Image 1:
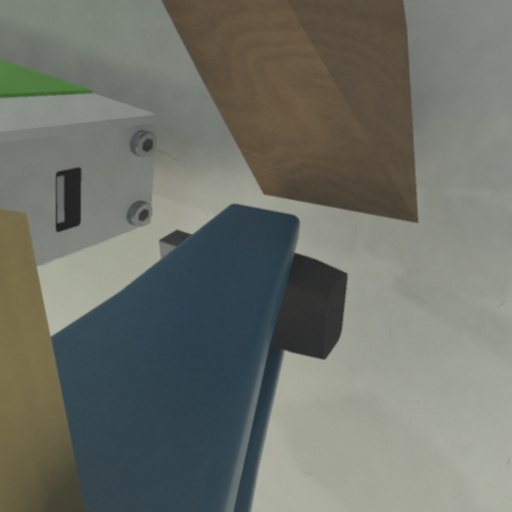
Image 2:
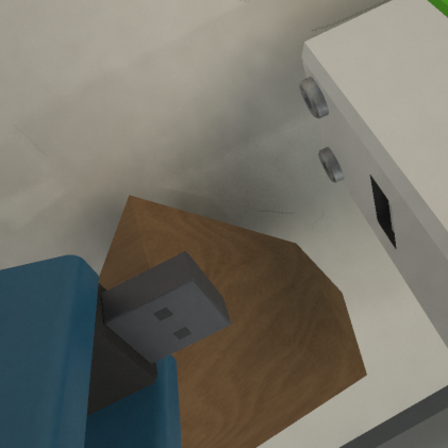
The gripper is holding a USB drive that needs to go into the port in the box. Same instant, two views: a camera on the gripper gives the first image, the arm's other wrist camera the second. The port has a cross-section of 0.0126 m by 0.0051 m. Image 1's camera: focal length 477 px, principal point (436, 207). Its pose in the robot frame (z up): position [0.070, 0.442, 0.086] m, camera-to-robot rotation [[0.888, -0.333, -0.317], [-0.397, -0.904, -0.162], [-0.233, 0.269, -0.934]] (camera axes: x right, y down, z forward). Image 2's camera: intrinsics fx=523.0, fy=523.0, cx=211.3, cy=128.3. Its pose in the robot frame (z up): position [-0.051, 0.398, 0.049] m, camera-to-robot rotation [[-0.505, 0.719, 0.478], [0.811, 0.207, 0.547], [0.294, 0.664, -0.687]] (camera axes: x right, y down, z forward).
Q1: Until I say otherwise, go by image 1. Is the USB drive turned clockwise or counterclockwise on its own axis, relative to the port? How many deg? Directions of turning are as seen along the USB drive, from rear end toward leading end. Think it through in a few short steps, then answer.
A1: Across its leading end, its midline runs from (167, 233) to (172, 287)
Matched to the port, that would run from (170, 232) to (169, 289)
So it's rolled about 8° counterclockwise
=> counterclockwise, 8°
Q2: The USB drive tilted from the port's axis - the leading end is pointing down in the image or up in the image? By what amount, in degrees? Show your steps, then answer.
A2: Leading end at (169, 261)
30 mm back along its center line: (316, 310)
If it were straight, that would be at (315, 317)
The difference has a component of 7.1 px up in the image
At about 5.93 px/mm, that's 7.1 / 5.93 = 1.2 mm
Its rear end leans asin(1.2 / 30) = 2° that way, so its leading end points down in the image
=> down, 2°
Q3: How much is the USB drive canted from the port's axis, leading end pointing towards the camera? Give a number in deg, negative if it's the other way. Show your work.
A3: Leading end at (169, 261)
30 mm back along its center line: (316, 310)
If it were straight, that would be at (315, 317)
The difference has a component of 1.7 px closer to the camera
At about 1.7 px/mm, that's 1.7 / 1.7 = 1.0 mm
Its rear end leans asin(1.0 / 30) = 2° that way, so its leading end points farther from the camera
=> -2
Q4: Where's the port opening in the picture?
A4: (68, 199)
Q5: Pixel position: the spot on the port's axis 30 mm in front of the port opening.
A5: (203, 250)
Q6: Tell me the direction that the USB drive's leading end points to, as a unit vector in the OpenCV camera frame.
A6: [-0.95, -0.27, 0.16]
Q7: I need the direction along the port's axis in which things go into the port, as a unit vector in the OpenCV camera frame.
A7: [-0.94, -0.31, 0.14]
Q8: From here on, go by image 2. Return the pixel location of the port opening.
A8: (383, 213)
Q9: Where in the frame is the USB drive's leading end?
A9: (209, 288)
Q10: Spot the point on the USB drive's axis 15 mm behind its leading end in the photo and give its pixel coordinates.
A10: (105, 340)
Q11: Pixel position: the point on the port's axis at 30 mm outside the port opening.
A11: (177, 308)
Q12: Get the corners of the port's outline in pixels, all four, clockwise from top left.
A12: (369, 172), (391, 203), (396, 250), (377, 221)
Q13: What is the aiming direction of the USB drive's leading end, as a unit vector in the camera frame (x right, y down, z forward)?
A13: [0.89, -0.46, -0.06]
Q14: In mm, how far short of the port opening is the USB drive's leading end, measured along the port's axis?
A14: 24.3 mm
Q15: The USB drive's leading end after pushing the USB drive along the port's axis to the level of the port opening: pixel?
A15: (387, 206)
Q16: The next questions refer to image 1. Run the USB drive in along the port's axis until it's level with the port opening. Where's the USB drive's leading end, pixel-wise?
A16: (61, 220)
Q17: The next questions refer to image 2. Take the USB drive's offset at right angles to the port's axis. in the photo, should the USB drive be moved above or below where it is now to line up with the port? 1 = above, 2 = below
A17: 2
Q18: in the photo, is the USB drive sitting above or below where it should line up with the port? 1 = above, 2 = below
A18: 1
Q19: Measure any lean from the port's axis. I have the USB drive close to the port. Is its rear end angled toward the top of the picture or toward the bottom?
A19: Bottom
